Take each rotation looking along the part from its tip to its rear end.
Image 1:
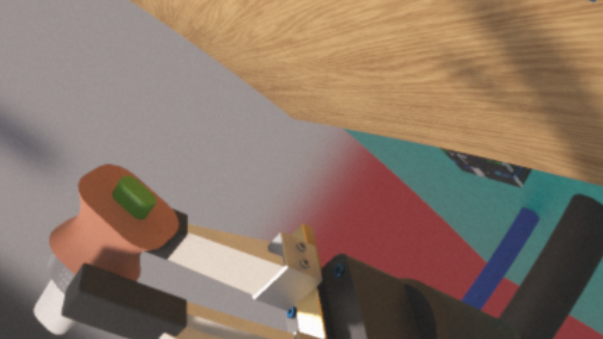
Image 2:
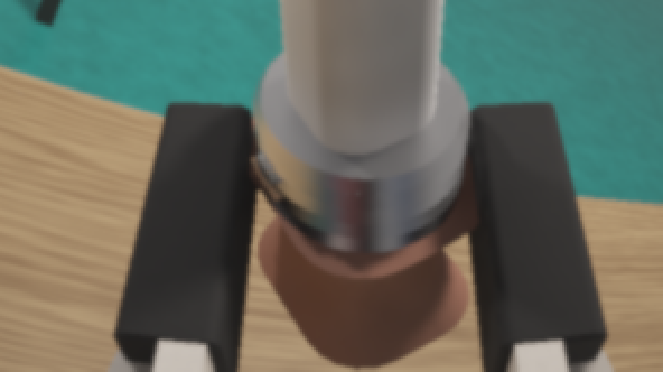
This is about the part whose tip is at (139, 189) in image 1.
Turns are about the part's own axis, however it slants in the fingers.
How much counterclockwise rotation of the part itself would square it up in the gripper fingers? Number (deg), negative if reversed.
30.6
